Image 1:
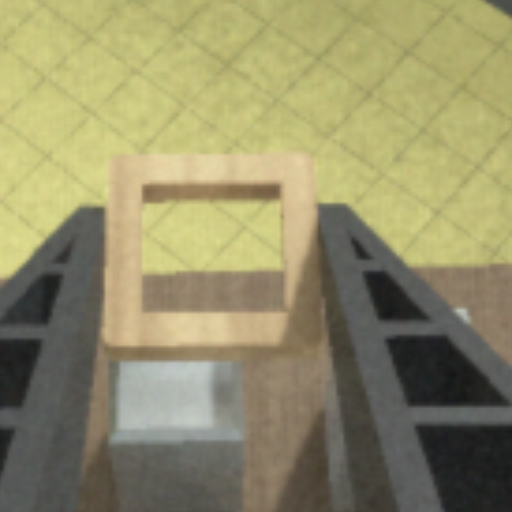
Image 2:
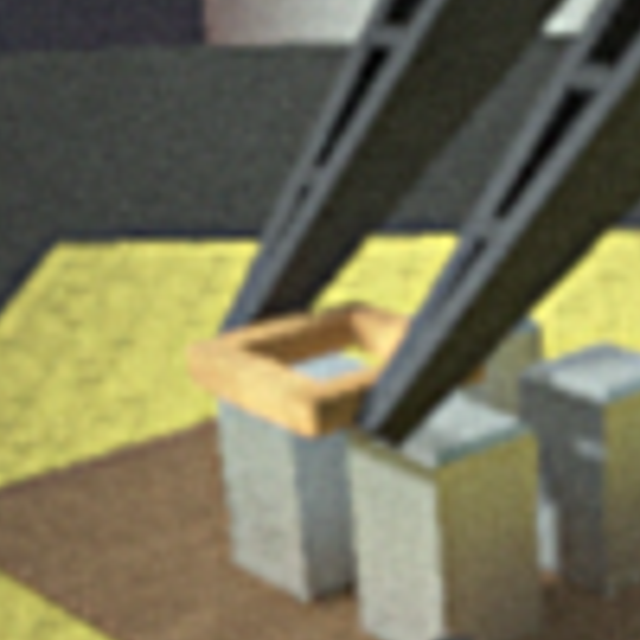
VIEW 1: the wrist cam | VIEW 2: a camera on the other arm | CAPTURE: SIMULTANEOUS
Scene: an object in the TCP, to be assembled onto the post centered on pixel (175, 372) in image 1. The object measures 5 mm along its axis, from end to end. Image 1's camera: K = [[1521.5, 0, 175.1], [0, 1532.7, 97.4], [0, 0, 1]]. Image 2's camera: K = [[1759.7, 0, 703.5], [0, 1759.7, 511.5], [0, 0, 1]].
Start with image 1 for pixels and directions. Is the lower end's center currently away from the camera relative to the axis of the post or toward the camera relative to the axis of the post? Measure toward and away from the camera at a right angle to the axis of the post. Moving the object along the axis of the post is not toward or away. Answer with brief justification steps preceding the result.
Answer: Image 1: lower end at (212, 264), post at (175, 372)
Image 2: lower end at (339, 383), post at (440, 422)
Let g be the gap along the axis, d the offset away from image 1's camera, and s the offset to the right in image 1
s ≈ 5.0 mm
In image 1 it looks 12.7 mm out along the axis: 0.39 g + 0.92 d - 0.03 s = 12.7
In image 2 it looks 5.2 mm out along the axis: 0.93 g - 0.24 d + 0.28 s = 5.2
Solving: g = 6.9 mm, d = 11.0 mm
So: away

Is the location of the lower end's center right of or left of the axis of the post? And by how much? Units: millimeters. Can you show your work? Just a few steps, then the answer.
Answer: Lower end at (212, 264), post at (175, 372)
Gap along the axis ≈ 6.9 mm
Pushed straight on, it lands at (212, 289)
Its miss has a component of 40.3 px right
Scale that way ≈ 8.05 px/mm
Offset = 40.3 / 8.05 = 5.0 mm
So: right, 5.0 mm
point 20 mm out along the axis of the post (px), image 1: (170, 301)
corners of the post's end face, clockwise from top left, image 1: (119, 321), (230, 318), (234, 426), (118, 428)
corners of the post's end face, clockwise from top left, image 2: (360, 423), (447, 393), (520, 421), (434, 453)
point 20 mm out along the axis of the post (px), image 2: (431, 265)
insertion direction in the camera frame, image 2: [-0.01, 0.91, 0.42]
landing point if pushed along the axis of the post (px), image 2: (344, 436)
